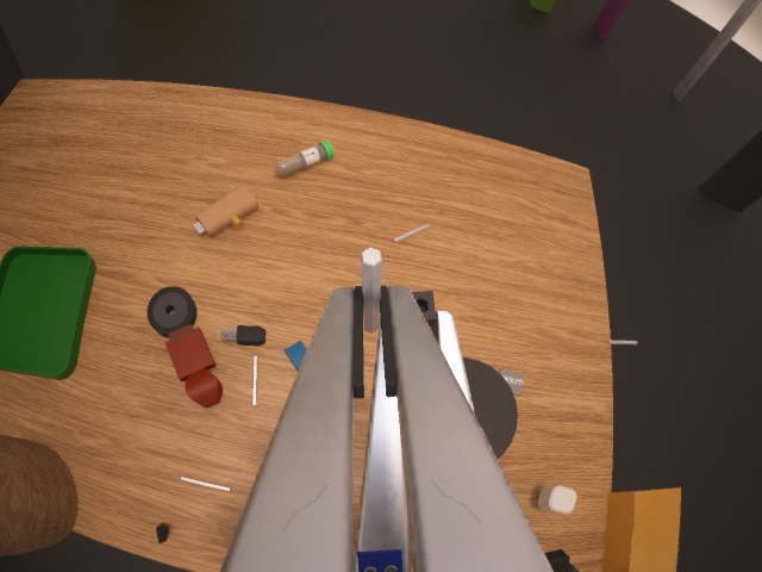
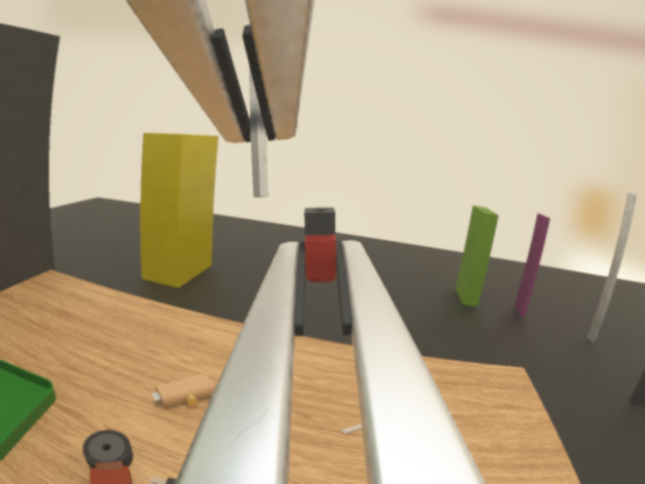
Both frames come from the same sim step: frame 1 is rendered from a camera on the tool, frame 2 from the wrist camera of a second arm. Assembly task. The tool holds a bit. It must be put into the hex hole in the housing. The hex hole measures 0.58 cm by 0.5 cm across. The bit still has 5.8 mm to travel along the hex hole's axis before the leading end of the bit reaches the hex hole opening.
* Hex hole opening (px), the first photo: (420, 305)
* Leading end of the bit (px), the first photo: (370, 326)
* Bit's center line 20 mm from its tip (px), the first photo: (371, 302)
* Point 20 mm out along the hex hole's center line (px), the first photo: (427, 281)
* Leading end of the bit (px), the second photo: (261, 197)
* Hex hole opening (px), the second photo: (319, 209)
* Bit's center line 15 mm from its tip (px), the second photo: (258, 148)
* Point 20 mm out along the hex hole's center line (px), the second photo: (318, 148)
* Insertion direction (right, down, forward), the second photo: [0.02, 0.97, 0.24]
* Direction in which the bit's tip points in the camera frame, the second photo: [0.03, 0.97, 0.24]
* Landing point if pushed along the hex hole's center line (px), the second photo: (262, 215)
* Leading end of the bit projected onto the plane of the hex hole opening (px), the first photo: (370, 331)
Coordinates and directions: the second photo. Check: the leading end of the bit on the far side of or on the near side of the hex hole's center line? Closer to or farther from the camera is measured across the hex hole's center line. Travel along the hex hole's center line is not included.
Near side
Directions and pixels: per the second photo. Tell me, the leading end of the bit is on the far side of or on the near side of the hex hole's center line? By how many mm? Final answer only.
7.3 mm to the near side
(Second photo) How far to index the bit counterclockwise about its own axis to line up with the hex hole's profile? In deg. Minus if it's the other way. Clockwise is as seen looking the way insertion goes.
-5
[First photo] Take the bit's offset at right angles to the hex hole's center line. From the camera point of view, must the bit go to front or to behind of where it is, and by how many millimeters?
To behind, 12.5 mm
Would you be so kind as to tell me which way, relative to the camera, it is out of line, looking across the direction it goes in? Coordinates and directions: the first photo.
Toward the camera
